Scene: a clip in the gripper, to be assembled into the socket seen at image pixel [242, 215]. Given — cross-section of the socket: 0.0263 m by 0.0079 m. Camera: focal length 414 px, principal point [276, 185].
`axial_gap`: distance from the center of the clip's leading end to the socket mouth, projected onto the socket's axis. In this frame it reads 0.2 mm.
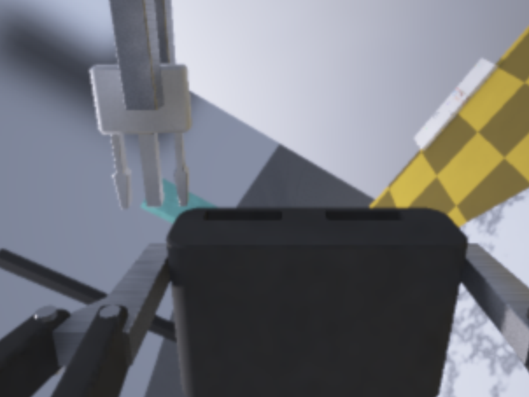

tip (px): [155, 203]
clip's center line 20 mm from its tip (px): [149, 149]
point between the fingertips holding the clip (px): [154, 101]
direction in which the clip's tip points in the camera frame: [0.00, 0.93, 0.36]
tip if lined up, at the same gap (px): [242, 214]
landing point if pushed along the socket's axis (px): [155, 204]

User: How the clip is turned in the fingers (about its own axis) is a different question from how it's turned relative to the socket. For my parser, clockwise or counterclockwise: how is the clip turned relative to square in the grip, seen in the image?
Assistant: counterclockwise

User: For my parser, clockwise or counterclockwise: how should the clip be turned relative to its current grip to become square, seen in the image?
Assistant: clockwise

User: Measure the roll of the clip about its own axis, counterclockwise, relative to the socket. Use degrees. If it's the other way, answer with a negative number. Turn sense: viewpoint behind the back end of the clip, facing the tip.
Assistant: +6

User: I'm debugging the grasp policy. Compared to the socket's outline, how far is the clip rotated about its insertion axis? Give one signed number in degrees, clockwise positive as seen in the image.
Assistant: -6°

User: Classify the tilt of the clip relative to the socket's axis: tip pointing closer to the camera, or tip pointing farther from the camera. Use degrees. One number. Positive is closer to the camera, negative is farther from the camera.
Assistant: 0

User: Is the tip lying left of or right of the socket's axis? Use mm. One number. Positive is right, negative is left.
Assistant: -29

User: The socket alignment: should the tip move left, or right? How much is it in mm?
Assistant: 29 mm right

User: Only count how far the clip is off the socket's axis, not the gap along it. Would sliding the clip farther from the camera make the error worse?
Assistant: Yes

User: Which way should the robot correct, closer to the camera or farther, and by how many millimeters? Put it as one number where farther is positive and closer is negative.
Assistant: -15 mm
